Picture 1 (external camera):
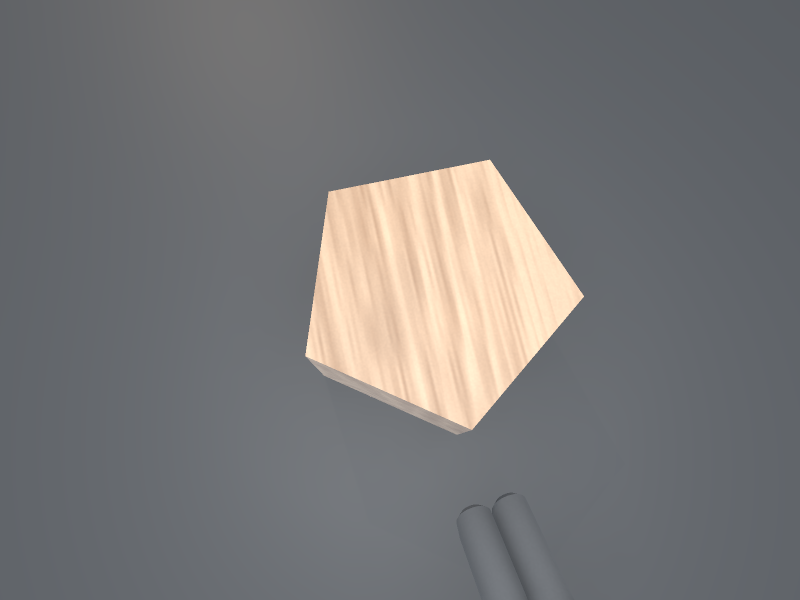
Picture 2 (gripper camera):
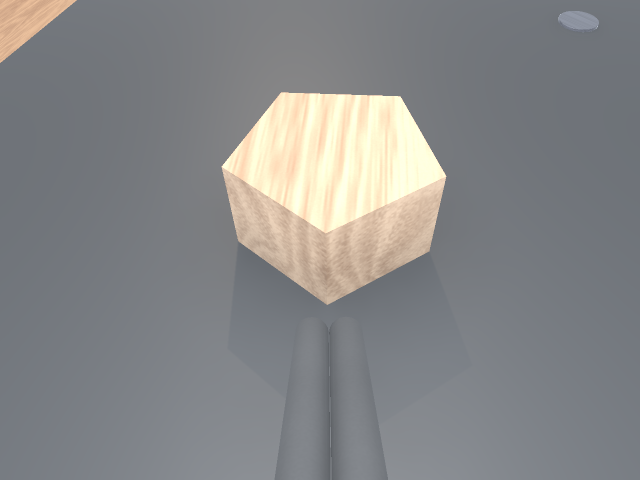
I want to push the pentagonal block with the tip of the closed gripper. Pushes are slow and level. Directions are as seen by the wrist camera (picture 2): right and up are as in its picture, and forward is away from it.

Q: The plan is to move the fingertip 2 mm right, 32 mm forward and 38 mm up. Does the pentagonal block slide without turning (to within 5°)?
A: Yes

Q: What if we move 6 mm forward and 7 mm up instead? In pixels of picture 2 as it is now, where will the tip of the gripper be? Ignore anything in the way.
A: [328, 319]

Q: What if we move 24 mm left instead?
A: [257, 342]

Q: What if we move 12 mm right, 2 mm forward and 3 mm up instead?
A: [366, 333]

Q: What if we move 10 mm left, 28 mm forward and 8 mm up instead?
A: [300, 306]
